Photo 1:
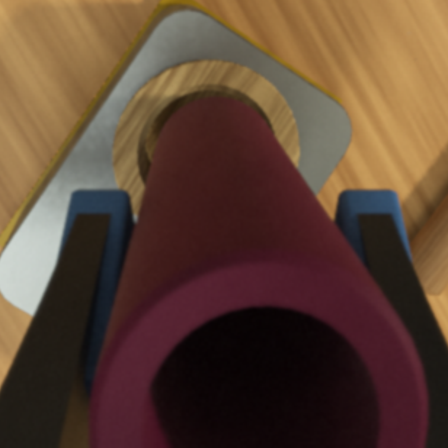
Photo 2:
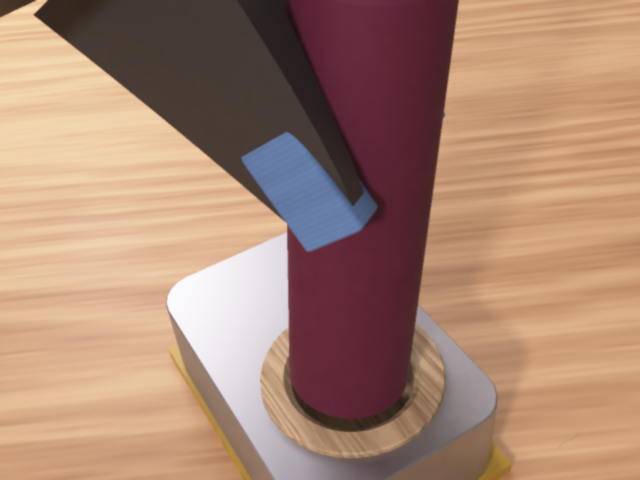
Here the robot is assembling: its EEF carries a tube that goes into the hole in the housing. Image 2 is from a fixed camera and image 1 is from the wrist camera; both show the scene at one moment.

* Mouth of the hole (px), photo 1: (207, 153)
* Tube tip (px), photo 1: (215, 156)
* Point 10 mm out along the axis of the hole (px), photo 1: (211, 163)
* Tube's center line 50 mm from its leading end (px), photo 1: (225, 214)
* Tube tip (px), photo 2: (348, 369)
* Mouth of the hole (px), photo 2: (351, 372)
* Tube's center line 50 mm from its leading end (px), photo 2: (356, 229)
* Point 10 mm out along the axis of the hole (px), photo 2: (350, 349)
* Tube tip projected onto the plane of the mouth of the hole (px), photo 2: (349, 377)
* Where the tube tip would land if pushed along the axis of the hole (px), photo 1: (214, 153)
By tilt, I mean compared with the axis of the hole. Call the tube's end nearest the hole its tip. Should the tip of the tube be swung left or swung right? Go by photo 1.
It should be swung left.
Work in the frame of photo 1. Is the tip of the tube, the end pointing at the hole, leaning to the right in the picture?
Yes
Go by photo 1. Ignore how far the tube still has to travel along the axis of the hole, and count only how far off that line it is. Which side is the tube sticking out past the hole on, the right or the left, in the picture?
right
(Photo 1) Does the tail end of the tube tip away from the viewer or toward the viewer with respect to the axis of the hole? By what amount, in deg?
Toward, 4.6°
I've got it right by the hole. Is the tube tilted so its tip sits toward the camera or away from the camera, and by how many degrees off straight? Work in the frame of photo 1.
Tip away from the camera, 4.6°
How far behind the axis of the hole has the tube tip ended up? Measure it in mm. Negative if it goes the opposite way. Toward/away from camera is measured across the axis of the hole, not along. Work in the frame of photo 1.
0.6
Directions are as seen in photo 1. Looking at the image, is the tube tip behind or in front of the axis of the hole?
Behind
